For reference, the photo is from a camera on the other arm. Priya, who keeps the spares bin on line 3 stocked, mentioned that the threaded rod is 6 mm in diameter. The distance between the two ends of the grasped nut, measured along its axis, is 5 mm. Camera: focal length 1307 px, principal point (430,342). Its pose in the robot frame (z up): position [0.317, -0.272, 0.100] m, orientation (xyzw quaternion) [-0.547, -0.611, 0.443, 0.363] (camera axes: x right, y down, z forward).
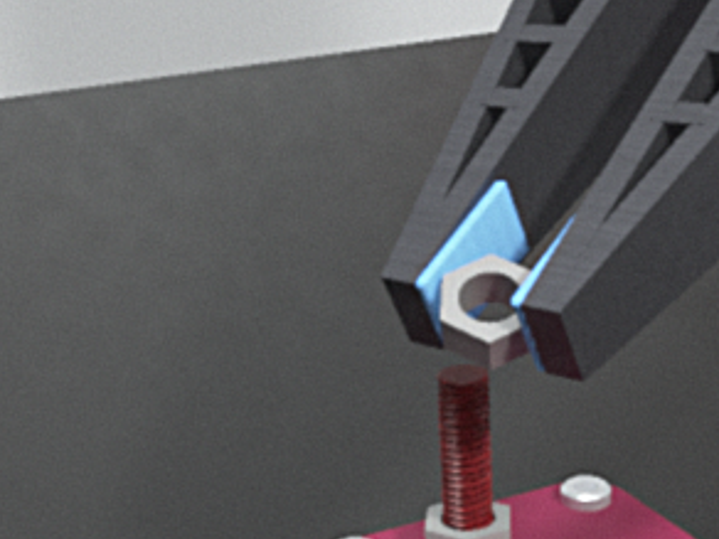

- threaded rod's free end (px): (462,373)
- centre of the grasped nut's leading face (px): (492,327)
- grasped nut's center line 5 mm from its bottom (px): (490,297)
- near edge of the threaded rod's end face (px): (462,383)
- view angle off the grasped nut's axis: 37°
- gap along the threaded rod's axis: 8.6 mm
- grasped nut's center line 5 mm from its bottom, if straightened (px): (490,281)
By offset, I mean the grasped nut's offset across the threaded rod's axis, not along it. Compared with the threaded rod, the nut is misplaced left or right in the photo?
Right
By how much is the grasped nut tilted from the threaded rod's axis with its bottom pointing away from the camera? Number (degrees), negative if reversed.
34
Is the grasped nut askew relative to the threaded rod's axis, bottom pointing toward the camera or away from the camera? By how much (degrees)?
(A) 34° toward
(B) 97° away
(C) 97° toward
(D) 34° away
D
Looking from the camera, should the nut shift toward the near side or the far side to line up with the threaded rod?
Far side
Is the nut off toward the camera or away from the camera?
toward the camera
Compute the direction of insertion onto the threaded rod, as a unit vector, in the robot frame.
[0.00, 0.00, -1.00]
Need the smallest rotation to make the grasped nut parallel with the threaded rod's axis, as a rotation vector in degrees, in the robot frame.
[2, -34, 0]
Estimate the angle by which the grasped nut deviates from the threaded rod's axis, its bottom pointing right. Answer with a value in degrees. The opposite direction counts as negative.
1
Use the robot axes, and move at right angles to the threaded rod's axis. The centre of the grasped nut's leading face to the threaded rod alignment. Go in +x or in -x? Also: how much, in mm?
8.8 mm -x
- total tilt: 34°
